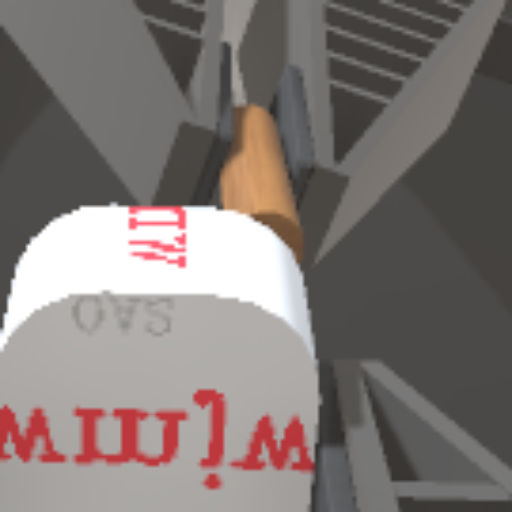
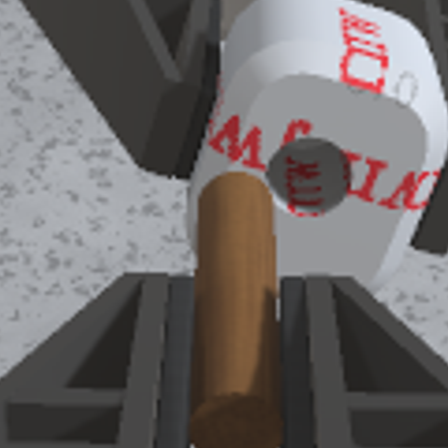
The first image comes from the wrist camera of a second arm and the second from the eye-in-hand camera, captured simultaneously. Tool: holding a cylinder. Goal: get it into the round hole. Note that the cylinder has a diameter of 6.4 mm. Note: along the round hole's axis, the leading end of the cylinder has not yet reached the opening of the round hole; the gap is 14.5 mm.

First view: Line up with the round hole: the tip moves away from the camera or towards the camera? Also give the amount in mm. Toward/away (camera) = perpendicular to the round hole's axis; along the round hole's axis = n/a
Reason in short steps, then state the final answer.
The first view: tip at (266, 248), round hole at (172, 344)
The second view: tip at (235, 205), round hole at (308, 177)
Let g be the gap along the axis, d the offset away from the first view's camera, and s the offset to the right in the first view
s ≈ 7.8 mm
In the first view it looks 8.1 mm out along the axis: 0.45 g - 0.89 d + 0.07 s = 8.1
In the second view it looks 1.8 mm out along the axis: 0.43 g + 0.79 d - 0.44 s = 1.8
Solving: g = 14.4 mm, d = -1.2 mm
Answer: 1.2 mm away
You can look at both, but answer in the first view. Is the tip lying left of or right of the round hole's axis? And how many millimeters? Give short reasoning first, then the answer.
Tip at (266, 248), round hole at (172, 344)
Gap along the axis ≈ 14.5 mm
Pushed straight in, it lands at (274, 324)
Its miss has a component of 102.9 px right
Scale that way ≈ 13.13 px/mm
Offset = 102.9 / 13.13 = 7.8 mm
Answer: 7.8 mm right
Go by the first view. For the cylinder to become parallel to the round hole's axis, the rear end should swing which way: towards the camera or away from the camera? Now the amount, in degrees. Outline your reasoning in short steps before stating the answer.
Tip at (266, 248)
30 mm back along its center line: (246, 139)
If it were straight, that would be at (252, 128)
The difference has a component of 10.6 px away from the camera
At about 9.67 px/mm, that's 10.6 / 9.67 = 1.1 mm
Its rear end leans asin(1.1 / 30) = 2° that way, so its tip points towards the camera
Answer: 2 deg towards
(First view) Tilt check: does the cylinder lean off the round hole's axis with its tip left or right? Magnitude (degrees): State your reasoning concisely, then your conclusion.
Tip at (266, 248)
30 mm back along its center line: (246, 139)
If it were straight, that would be at (252, 128)
The difference has a component of 6.2 px left
At about 9.97 px/mm, that's 6.2 / 9.97 = 0.6 mm
Its rear end leans asin(0.6 / 30) = 1° that way, so its tip points right
Answer: 1 deg right
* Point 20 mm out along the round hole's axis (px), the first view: (174, 241)
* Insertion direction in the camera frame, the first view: [-0.02, 0.52, -0.85]
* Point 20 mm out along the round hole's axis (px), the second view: (317, 281)
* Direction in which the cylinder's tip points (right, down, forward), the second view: [0.00, -0.58, 0.82]
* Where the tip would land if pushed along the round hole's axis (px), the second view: (236, 135)
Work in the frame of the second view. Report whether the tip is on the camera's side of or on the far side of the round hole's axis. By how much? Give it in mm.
4.5 mm to the camera's side
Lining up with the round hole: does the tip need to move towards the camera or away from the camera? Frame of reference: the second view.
Away
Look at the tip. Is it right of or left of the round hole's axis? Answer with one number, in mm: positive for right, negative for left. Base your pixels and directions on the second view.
-6.5
